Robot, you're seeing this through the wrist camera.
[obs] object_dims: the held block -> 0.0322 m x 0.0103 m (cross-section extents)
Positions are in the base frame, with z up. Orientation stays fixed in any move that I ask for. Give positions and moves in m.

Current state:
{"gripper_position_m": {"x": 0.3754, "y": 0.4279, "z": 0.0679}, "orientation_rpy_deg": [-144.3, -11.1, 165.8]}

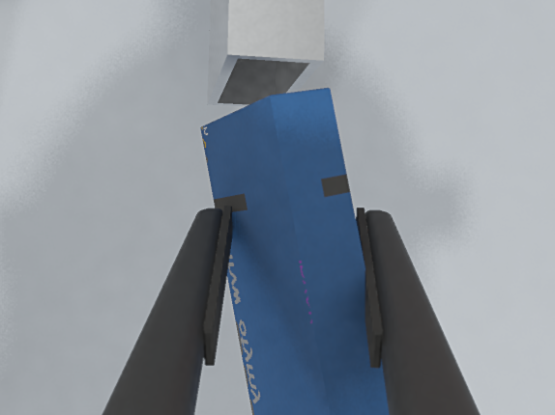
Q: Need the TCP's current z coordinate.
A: 0.0679 m
